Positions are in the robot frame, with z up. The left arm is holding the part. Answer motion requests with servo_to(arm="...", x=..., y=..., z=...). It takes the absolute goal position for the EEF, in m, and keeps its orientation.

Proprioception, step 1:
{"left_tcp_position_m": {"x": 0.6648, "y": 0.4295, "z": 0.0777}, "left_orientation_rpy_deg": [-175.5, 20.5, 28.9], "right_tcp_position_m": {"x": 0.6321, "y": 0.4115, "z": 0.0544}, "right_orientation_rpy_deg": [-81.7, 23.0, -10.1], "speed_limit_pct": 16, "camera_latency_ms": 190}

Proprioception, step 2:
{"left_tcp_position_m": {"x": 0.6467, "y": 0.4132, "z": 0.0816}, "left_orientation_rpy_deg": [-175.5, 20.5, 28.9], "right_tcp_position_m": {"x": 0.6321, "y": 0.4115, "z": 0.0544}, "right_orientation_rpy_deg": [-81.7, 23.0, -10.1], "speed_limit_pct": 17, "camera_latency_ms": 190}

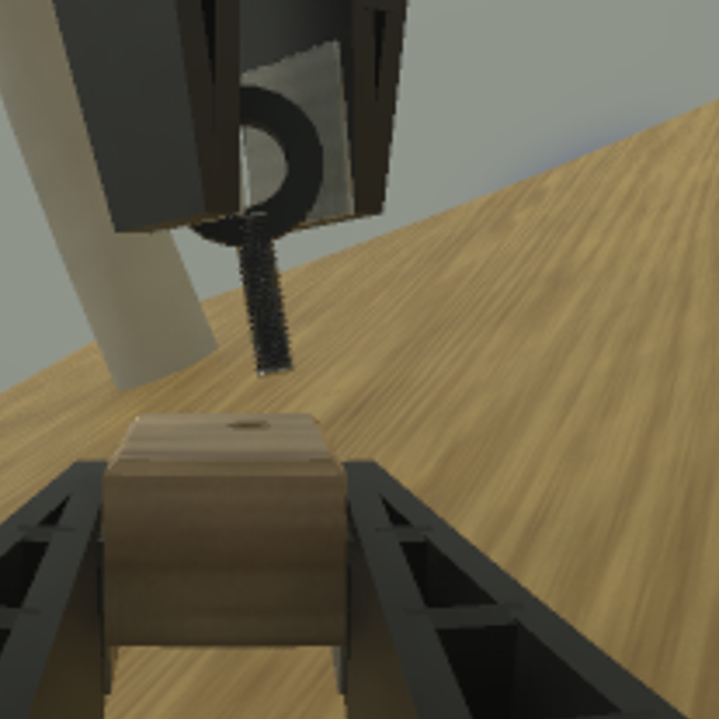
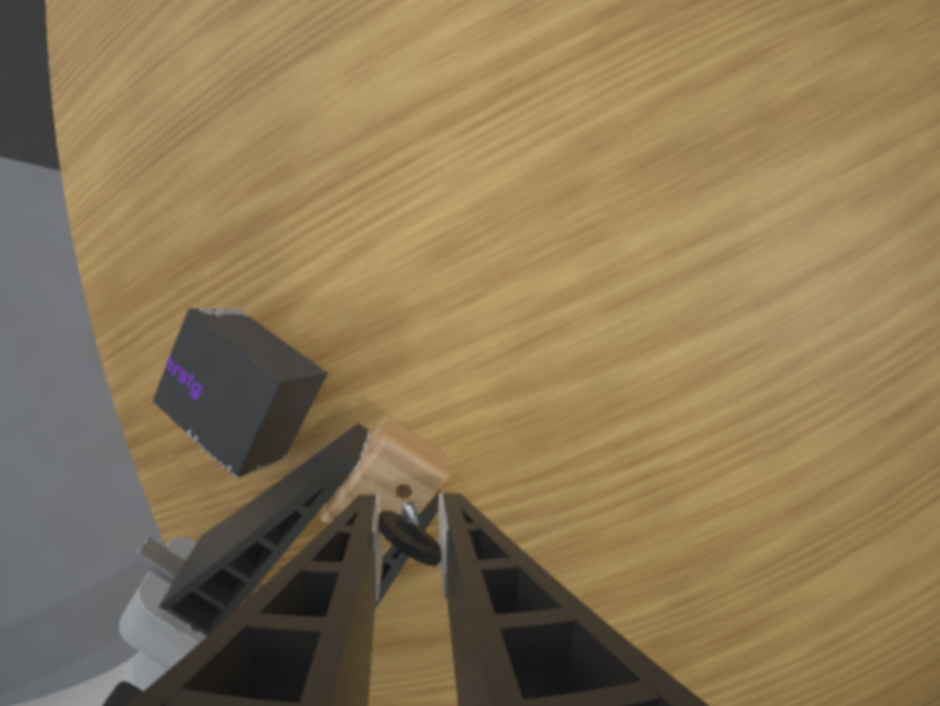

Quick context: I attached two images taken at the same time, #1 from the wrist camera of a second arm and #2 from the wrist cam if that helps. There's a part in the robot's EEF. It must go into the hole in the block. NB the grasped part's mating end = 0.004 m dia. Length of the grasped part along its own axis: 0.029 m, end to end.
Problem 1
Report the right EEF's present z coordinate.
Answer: 0.0544
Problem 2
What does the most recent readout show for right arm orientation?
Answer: [-81.7, 23.0, -10.1]
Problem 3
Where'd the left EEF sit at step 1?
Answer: {"x": 0.6648, "y": 0.4295, "z": 0.0777}
